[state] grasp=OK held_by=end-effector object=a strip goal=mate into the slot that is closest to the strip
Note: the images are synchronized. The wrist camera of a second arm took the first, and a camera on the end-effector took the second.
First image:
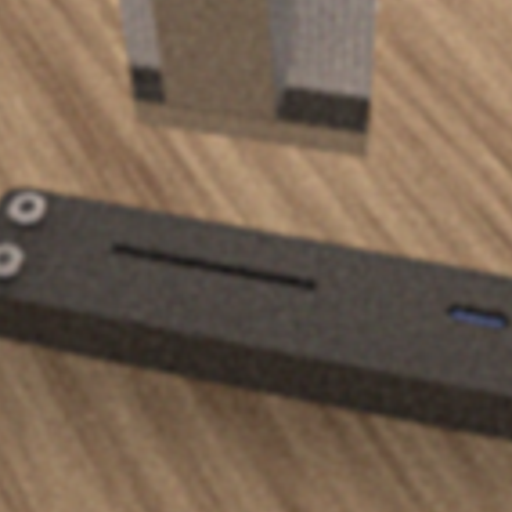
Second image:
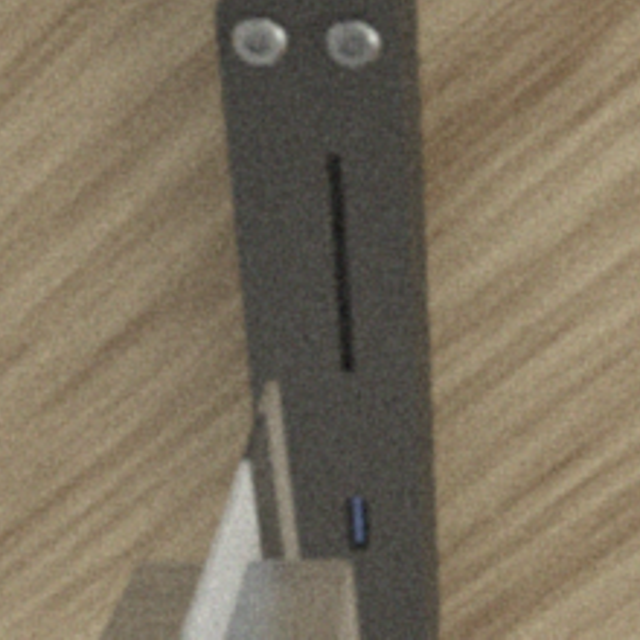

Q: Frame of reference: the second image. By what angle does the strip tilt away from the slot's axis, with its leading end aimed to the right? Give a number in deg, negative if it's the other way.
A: 0
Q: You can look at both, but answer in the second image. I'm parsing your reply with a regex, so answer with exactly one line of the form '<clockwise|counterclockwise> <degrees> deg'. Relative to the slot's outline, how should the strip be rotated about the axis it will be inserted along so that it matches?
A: clockwise 2 deg
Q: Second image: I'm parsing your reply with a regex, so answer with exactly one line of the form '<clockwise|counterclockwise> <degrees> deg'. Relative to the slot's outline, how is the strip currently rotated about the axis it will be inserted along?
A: counterclockwise 2 deg
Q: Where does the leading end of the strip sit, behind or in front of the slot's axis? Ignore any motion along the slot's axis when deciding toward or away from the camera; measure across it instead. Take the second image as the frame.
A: behind
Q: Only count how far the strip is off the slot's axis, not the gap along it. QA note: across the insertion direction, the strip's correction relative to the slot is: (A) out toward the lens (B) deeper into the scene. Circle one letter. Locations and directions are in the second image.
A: A
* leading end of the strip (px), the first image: (250, 138)
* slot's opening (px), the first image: (212, 266)
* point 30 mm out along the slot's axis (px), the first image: (197, 112)
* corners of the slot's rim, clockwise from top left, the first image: (115, 243), (316, 281), (314, 289), (112, 251)
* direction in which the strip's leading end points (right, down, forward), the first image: [-0.02, 0.58, 0.81]
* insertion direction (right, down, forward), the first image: [-0.02, 0.58, 0.81]
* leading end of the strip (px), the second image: (287, 501)
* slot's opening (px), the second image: (340, 268)
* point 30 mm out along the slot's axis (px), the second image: (277, 468)
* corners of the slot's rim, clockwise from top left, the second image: (326, 155), (339, 156), (353, 374), (340, 374)
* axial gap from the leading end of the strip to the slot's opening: 27.3 mm
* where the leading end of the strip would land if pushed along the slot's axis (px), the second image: (342, 317)
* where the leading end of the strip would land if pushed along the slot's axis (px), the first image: (258, 275)
